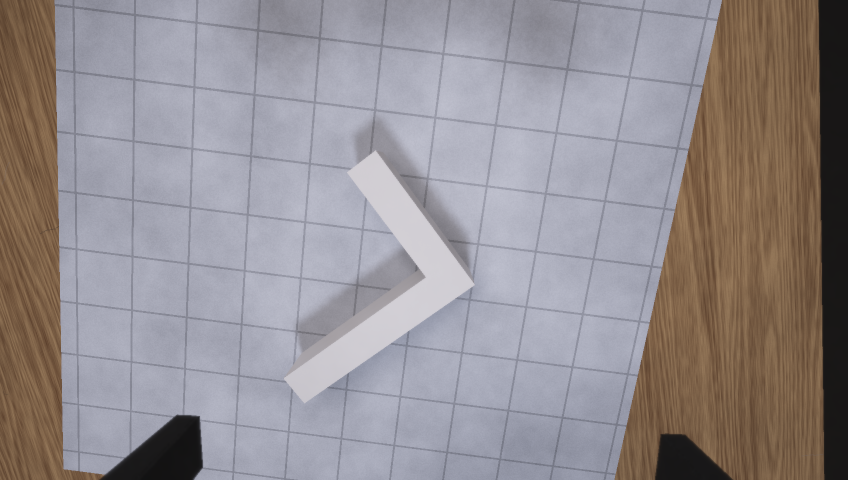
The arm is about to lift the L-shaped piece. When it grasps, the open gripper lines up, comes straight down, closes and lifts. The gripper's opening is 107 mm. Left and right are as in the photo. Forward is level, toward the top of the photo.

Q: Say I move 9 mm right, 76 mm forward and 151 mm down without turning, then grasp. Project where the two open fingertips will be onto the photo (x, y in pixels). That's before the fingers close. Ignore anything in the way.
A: (350, 145) and (546, 150)

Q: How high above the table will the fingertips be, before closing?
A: 19 mm

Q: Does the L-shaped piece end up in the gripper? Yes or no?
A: No
